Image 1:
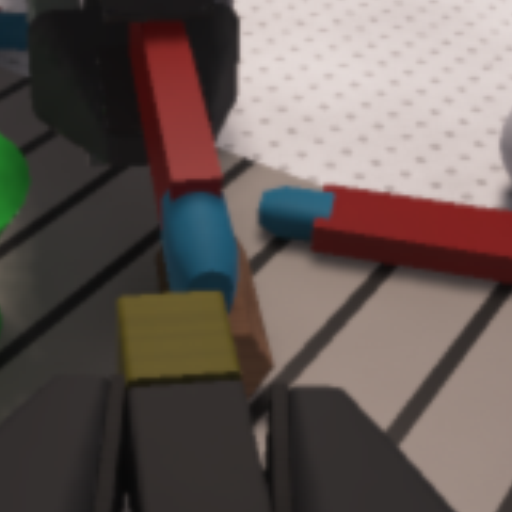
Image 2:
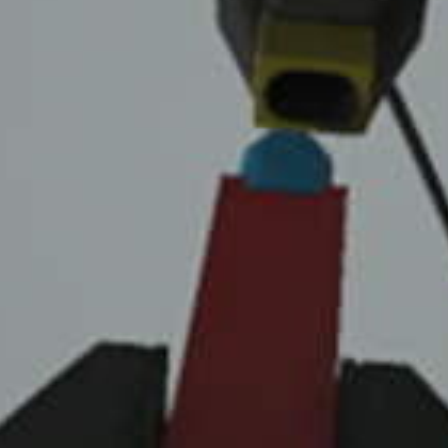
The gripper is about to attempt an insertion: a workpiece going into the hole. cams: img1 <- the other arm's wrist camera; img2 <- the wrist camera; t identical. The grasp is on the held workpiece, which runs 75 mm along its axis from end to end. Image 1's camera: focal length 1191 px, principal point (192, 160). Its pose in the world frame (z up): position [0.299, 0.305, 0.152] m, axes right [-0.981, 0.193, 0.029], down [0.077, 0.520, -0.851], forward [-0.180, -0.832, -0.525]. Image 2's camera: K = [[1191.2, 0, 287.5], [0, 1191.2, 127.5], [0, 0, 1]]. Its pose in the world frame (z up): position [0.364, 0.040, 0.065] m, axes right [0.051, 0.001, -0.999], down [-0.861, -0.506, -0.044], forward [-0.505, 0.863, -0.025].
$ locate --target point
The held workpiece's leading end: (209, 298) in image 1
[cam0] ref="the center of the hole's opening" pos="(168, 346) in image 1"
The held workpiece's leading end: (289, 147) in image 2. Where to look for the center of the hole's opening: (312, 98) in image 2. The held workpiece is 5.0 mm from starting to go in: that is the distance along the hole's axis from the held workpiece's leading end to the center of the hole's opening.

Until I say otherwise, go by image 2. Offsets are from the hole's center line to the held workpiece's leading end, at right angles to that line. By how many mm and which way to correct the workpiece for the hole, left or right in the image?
3 mm right

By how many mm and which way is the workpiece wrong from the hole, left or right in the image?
3 mm left

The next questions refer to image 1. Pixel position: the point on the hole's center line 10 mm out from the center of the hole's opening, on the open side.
(159, 292)

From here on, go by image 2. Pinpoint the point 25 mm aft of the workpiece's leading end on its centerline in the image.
(275, 254)

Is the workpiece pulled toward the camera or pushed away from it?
pushed

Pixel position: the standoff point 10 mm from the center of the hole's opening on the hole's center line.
(309, 135)

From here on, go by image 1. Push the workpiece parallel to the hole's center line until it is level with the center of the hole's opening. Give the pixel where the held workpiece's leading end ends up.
(215, 325)

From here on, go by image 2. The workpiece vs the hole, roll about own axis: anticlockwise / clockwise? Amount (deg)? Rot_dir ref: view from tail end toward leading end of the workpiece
clockwise, 1°

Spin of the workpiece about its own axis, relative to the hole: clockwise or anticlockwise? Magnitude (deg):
clockwise, 1°

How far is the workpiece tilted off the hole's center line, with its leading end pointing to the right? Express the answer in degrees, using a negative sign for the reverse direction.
+1

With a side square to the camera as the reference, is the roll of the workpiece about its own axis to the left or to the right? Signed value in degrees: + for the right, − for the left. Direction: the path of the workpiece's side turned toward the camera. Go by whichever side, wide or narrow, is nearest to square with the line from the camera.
-2

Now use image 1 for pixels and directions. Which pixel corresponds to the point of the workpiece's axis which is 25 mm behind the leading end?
(184, 178)

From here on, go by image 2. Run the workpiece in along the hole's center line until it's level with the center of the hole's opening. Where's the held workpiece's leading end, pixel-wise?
(291, 128)
